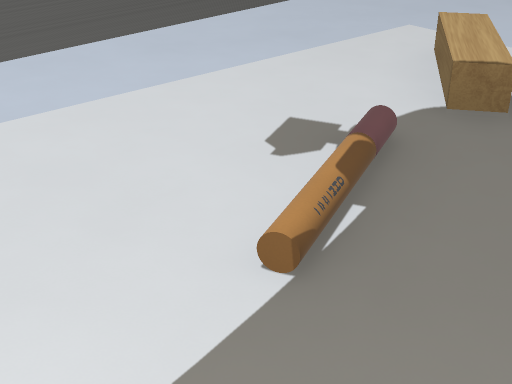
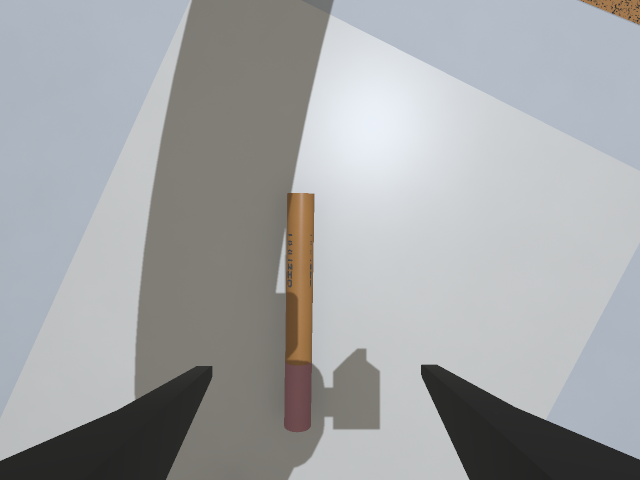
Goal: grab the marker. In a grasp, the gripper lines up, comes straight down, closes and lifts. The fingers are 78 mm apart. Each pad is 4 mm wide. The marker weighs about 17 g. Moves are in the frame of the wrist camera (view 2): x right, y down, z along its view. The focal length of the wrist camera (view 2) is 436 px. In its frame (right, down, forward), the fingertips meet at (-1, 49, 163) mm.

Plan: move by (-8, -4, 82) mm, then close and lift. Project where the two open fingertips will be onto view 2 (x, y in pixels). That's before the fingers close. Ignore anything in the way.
(234, 319) and (373, 318)

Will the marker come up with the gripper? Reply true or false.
false

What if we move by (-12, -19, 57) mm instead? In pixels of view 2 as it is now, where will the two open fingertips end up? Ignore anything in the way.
(215, 299) and (370, 298)

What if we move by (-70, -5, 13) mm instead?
(47, 349) and (241, 348)

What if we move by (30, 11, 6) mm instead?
(293, 394) and (494, 392)

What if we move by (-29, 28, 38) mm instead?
(170, 406) and (339, 405)
